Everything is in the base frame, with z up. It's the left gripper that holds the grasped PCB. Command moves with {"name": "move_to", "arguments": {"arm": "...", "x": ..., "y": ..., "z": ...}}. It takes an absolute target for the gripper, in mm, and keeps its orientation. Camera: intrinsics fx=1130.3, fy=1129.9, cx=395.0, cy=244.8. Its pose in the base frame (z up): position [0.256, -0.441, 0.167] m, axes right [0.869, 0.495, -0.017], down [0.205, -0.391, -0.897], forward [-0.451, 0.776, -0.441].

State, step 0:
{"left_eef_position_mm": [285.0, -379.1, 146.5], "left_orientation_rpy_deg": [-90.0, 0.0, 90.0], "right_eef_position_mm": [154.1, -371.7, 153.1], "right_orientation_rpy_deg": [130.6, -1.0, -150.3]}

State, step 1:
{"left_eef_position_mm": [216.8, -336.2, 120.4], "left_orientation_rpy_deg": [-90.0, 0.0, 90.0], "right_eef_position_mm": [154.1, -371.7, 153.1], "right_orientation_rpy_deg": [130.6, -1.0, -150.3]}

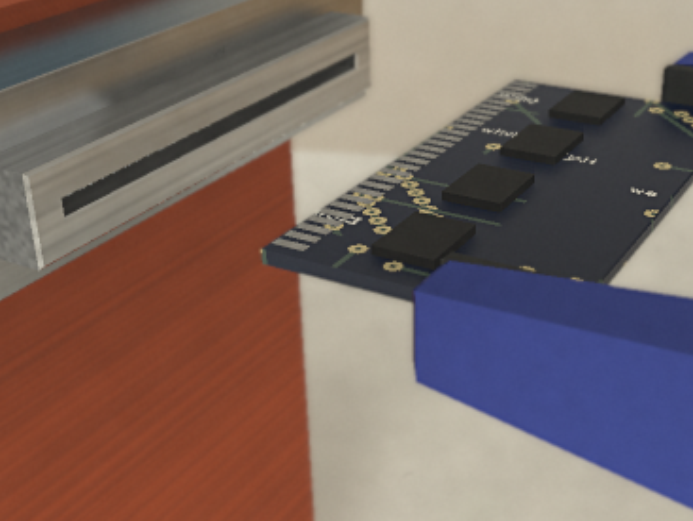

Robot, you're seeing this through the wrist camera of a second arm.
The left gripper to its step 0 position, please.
{"name": "move_to", "arguments": {"arm": "left", "x": 285.0, "y": -379.1, "z": 146.5}}
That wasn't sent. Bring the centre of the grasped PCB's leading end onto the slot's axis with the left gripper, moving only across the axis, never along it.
{"name": "move_to", "arguments": {"arm": "left", "x": 216.8, "y": -336.2, "z": 120.2}}
